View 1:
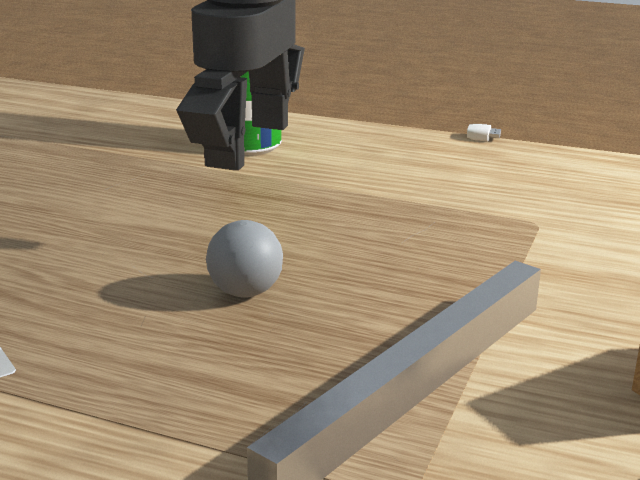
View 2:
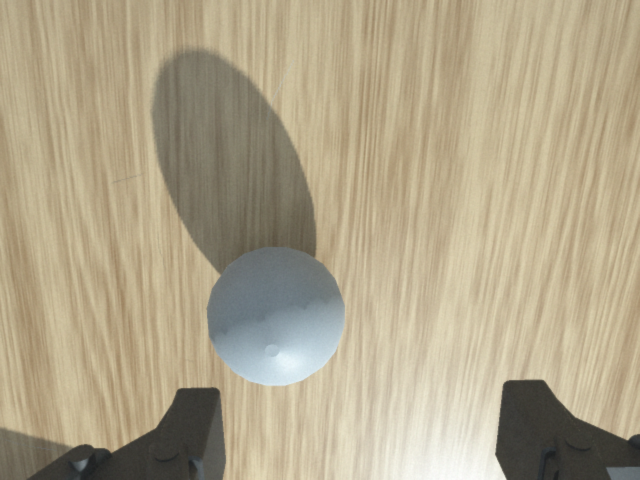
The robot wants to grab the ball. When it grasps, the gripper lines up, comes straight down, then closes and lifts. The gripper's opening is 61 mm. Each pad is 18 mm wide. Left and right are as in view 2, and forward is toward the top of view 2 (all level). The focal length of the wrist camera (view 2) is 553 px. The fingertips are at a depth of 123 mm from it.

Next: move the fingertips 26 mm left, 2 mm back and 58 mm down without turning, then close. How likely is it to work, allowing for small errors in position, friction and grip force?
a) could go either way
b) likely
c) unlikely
b
